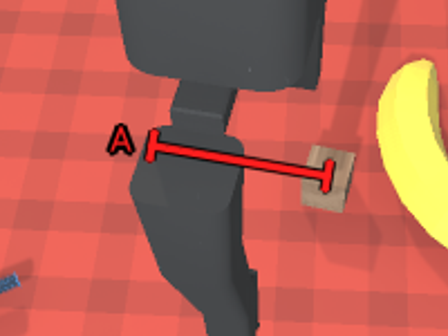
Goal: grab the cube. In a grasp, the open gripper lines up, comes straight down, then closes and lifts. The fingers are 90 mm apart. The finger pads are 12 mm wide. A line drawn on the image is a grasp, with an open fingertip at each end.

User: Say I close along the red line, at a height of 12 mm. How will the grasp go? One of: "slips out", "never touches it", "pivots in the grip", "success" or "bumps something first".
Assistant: bumps something first
